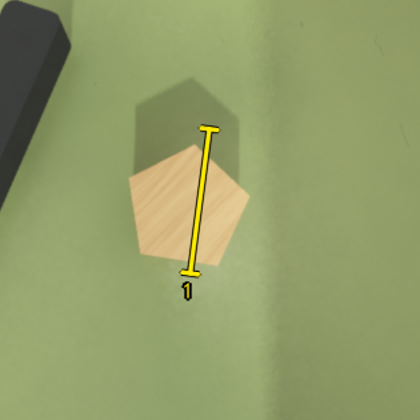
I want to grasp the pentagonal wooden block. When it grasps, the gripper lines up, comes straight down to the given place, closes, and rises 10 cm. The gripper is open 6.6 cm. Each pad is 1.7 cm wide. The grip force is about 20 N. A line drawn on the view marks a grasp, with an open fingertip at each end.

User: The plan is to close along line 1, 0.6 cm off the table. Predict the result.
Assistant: It's held firmly, and lifts cleanly.
